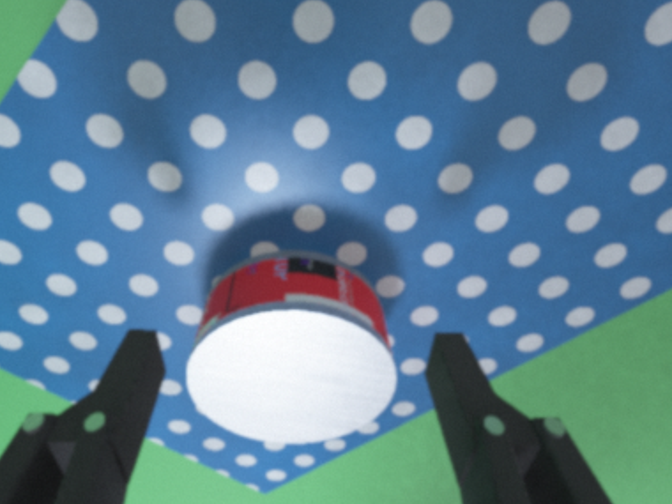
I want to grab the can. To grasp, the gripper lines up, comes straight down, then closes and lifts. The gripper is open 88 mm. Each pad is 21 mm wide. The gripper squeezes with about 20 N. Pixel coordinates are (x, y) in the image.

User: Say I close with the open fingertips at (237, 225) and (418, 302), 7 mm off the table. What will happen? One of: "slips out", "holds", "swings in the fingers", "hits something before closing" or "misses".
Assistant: slips out
